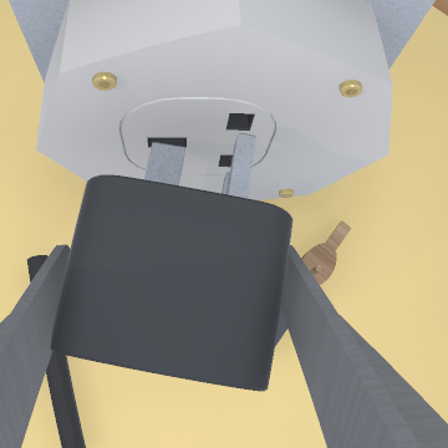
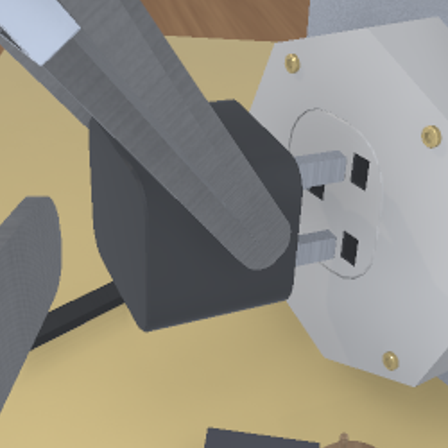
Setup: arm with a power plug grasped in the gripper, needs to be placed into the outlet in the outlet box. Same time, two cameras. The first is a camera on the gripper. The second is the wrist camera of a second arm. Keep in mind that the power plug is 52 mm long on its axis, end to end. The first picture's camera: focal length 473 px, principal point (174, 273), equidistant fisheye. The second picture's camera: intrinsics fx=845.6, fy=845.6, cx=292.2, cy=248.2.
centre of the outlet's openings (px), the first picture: (197, 142)
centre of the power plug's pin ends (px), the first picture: (199, 152)
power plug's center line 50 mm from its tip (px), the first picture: (160, 360)
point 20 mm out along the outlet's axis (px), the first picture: (198, 217)
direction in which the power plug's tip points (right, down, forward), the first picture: [0.18, -0.97, 0.18]
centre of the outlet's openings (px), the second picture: (330, 195)
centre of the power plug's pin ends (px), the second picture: (319, 187)
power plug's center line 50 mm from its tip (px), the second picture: (126, 220)
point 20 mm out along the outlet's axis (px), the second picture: (267, 213)
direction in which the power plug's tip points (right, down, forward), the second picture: [0.89, -0.18, 0.42]
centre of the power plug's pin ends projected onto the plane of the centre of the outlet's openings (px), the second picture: (332, 183)
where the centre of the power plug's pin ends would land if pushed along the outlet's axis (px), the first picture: (199, 136)
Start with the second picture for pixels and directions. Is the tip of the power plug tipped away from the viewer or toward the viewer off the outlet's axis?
toward
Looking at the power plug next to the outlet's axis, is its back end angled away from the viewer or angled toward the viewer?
away
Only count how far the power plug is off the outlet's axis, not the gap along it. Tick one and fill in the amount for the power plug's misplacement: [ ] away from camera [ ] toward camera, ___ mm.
Toward camera, 2 mm
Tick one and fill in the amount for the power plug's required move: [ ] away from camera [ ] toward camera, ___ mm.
Away from camera, 2 mm
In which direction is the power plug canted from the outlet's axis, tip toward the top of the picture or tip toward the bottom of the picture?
down
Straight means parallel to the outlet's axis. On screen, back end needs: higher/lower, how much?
Lower, 6°
